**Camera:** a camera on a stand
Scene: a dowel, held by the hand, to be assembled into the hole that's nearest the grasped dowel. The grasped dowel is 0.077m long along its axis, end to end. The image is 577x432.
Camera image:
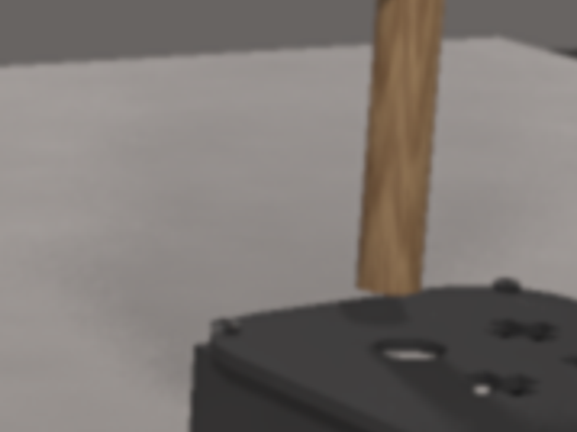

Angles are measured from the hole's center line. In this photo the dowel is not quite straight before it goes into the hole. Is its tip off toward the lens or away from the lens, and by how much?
Toward the lens, 4°

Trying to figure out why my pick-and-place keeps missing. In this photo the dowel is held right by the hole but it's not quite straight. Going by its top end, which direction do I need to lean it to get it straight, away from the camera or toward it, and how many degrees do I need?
Toward the camera, 4°

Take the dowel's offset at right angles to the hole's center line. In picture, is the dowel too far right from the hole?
No

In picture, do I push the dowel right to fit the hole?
Yes

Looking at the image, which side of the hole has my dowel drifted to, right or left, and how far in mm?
Left, 3.6 mm

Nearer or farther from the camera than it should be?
farther
